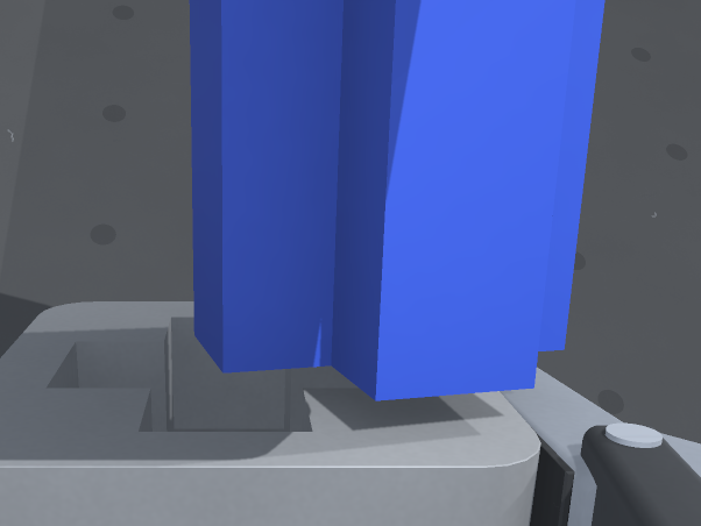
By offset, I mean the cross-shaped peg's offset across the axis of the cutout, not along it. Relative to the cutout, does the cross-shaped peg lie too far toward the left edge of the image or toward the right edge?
It lies too far toward the right edge.
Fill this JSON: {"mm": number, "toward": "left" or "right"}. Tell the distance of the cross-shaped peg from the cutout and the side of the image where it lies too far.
{"mm": 17.4, "toward": "right"}
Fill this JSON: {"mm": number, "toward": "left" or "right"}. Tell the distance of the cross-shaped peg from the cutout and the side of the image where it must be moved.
{"mm": 17.4, "toward": "left"}
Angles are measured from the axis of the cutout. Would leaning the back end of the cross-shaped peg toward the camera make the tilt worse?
No
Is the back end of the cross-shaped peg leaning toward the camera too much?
No
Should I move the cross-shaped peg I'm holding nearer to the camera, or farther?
I should move it farther.
